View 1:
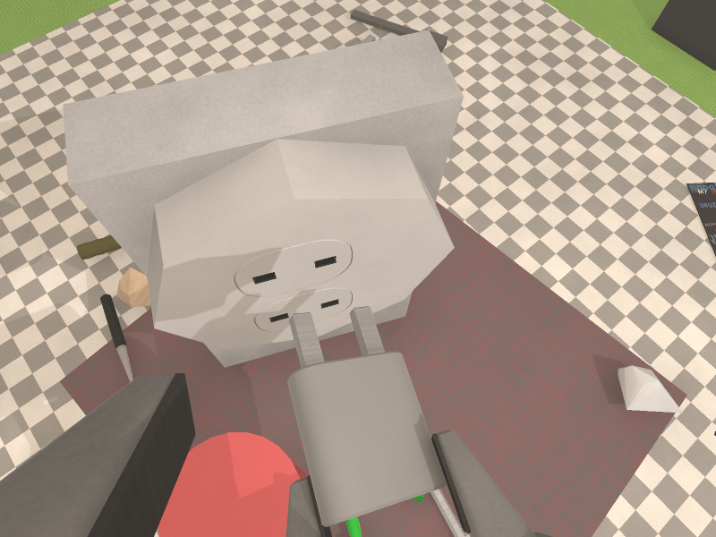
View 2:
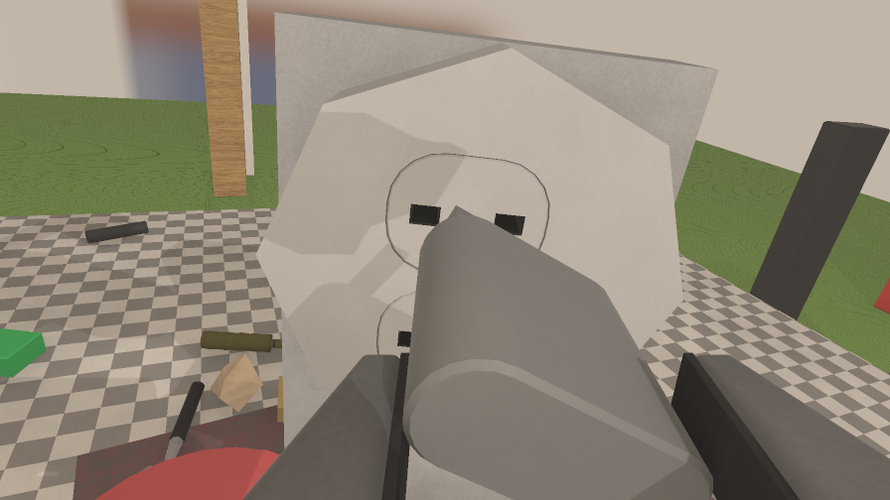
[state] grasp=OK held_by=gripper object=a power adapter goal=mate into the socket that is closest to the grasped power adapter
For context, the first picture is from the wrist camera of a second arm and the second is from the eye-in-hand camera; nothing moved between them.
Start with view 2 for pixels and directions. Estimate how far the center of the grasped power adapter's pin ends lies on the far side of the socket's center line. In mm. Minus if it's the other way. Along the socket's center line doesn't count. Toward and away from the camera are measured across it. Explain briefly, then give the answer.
View 2: tip at (505, 242), socket at (467, 220)
View 1: tip at (330, 311), socket at (295, 270)
Let g be the gap along the axis, d the offset away from view 2's camera, and s the offset to the right in view 2
s ≈ 8.1 mm
In view 2 it looks 5.9 mm out along the axis: 0.37 g + 0.92 d - 0.08 s = 5.9
In view 1 it looks 16.4 mm out along the axis: 0.89 g + 0.43 d - 0.13 s = 16.4
Solving: g = 20.1 mm, d = -1.0 mm
So: -1.0
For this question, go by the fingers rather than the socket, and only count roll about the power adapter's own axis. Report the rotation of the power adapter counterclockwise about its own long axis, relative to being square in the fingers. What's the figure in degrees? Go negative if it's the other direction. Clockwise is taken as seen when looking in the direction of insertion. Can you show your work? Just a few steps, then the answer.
Across its tip, its midline runs from (500, 249) to (510, 235)
Square in the fingers, that would run from (505, 250) to (506, 234)
So it's rolled about 31° clockwise
So: -31
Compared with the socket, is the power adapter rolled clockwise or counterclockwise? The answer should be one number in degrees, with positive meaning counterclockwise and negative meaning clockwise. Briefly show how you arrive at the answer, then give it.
Across its tip, its midline runs from (500, 249) to (510, 235)
Matched to the socket, that would run from (504, 250) to (507, 234)
So it's rolled about 24° clockwise
So: -24
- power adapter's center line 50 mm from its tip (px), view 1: (376, 466)
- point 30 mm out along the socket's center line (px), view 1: (317, 349)
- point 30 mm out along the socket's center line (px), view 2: (472, 274)
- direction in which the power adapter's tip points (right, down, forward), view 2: [0.00, -0.43, 0.91]
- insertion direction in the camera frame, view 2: [0.00, -0.43, 0.91]
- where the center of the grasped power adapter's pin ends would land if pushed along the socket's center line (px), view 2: (497, 210)
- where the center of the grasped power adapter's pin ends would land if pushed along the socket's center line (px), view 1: (314, 260)
